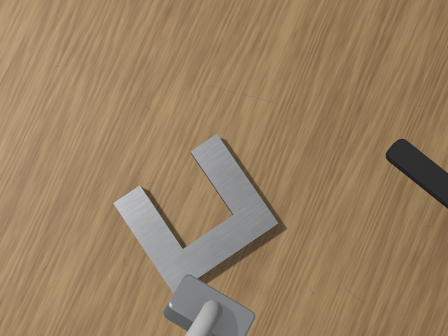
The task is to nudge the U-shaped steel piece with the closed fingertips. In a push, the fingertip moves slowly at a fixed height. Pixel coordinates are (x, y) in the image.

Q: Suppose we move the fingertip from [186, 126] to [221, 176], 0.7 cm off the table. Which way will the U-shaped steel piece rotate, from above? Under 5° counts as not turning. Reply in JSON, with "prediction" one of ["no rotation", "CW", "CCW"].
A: {"prediction": "CW"}
